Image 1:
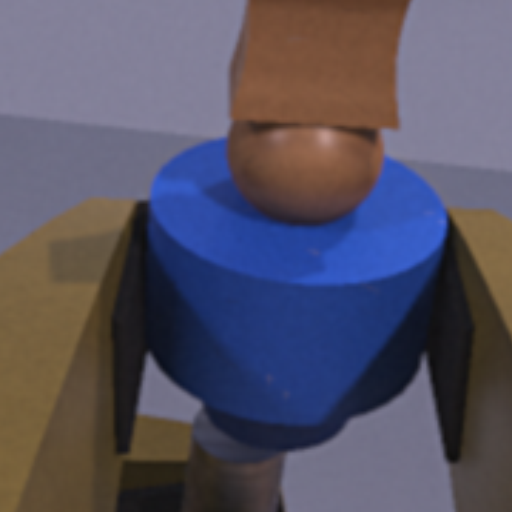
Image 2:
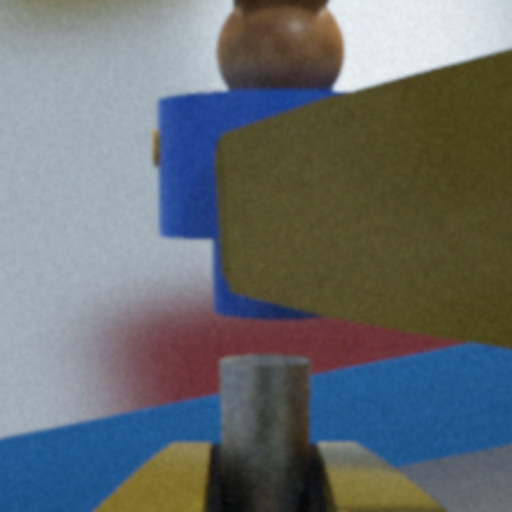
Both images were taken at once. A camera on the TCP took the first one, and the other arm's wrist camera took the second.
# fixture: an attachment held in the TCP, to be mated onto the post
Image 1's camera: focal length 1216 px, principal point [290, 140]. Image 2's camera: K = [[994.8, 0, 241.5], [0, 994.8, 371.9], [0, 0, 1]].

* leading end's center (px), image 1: [276, 401]
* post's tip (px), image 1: [241, 429]
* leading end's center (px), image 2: [279, 311]
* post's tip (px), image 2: [265, 360]
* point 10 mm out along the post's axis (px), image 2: [265, 266]
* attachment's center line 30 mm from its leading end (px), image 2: [280, 26]
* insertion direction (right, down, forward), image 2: [0.00, 0.99, 0.14]
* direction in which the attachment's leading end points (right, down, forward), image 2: [0.00, 0.98, 0.18]
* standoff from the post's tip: 0.005 m
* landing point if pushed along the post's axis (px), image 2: [278, 357]
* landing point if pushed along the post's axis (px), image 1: [269, 442]
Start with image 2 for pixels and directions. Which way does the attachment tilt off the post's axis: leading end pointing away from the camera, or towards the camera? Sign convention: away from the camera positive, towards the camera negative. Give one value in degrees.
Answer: 2
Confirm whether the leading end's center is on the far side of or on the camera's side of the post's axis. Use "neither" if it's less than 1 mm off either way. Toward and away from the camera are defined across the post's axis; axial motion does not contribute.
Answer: far side
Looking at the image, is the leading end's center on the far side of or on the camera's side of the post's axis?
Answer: far side
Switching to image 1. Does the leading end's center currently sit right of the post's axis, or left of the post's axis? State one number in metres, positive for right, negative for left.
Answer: 0.003
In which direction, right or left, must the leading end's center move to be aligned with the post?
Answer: left
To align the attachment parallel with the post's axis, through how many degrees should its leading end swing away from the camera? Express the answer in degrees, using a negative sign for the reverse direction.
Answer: 0
